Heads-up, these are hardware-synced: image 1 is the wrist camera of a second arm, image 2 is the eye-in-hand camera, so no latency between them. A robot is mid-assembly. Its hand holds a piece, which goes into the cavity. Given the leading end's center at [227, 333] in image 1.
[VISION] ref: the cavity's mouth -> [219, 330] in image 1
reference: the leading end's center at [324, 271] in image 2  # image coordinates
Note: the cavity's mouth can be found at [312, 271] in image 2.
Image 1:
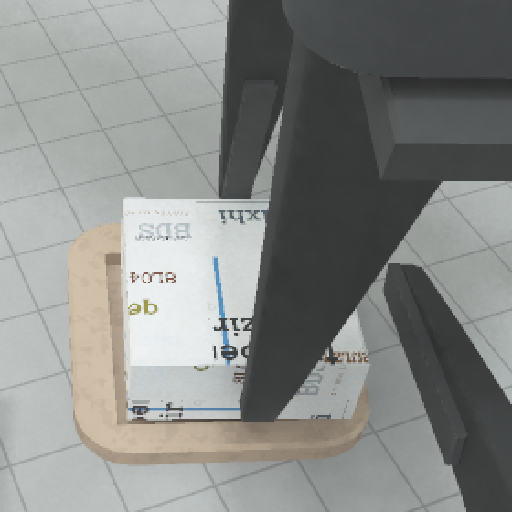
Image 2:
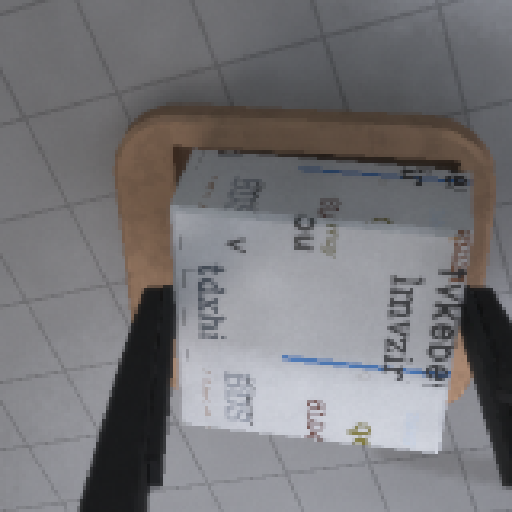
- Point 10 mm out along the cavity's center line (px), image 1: [223, 301]

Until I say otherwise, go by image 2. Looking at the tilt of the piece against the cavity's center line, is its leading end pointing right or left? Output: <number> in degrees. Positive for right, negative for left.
-0.1
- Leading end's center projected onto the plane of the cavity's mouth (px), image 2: [324, 266]
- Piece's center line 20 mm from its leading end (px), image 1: [238, 273]
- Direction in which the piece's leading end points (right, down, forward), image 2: [0.17, -0.57, 0.80]
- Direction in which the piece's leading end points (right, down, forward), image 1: [-0.03, 0.69, 0.73]

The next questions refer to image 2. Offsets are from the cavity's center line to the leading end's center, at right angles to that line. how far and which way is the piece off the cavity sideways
2 mm right
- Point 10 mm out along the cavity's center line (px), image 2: [305, 304]

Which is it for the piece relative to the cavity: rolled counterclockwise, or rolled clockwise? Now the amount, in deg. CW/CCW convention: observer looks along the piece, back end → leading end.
Clockwise, 1.8 degrees

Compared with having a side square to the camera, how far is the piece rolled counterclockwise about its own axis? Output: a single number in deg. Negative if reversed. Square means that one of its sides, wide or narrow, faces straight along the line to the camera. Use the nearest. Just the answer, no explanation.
5.7
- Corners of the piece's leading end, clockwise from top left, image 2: [199, 151], [465, 173], [436, 378], [204, 353]
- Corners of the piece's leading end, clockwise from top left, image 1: [123, 259], [311, 260], [345, 417], [131, 418]

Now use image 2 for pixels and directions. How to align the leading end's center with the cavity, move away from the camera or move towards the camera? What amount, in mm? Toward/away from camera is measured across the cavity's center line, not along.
Away, 2 mm

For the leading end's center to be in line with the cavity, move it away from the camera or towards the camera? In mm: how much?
Away, 2 mm
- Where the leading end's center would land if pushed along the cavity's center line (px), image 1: [226, 338]

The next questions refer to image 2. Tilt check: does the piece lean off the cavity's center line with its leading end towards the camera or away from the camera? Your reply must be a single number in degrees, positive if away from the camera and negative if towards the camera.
0.0
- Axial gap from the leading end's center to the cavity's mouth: 2 mm

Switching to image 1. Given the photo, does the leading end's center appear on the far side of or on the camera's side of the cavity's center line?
Camera's side

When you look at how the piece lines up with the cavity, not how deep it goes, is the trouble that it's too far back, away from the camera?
No
